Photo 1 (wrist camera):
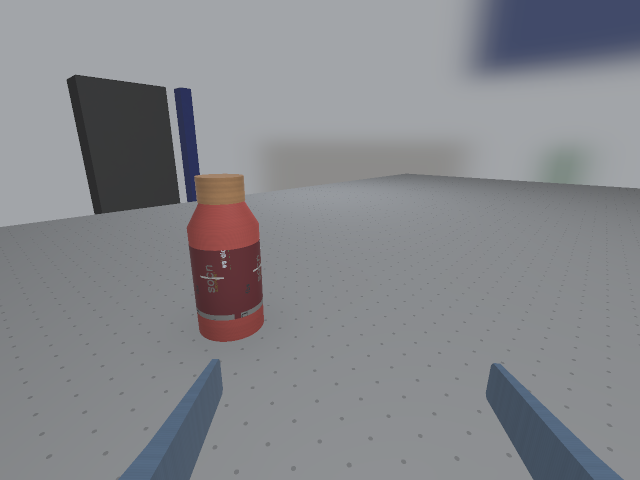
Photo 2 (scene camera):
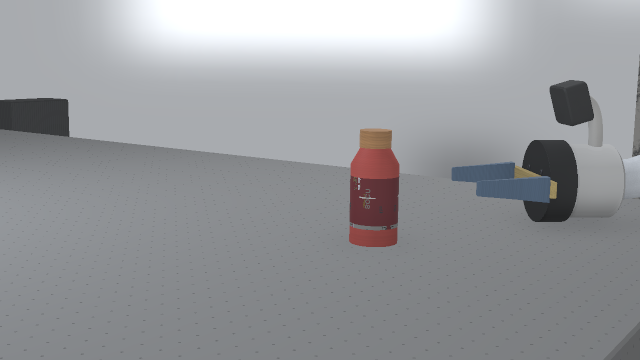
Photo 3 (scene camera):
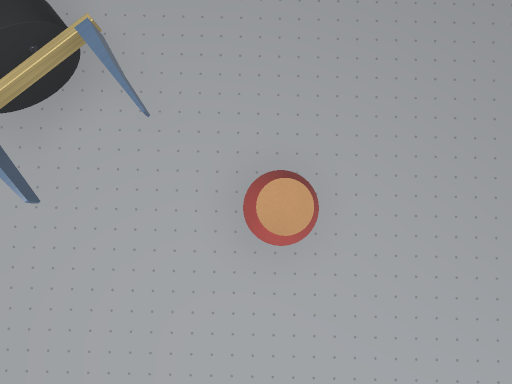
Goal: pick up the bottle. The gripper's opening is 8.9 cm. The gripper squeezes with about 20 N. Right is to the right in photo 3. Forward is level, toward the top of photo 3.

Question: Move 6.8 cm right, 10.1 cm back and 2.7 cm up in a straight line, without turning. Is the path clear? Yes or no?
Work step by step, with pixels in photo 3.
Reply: Path of the gripper's tip: (90, 158) to (186, 332)
Height above the table: 4.3 cm to 7.0 cm
Nothing is in the way.
Answer: Yes
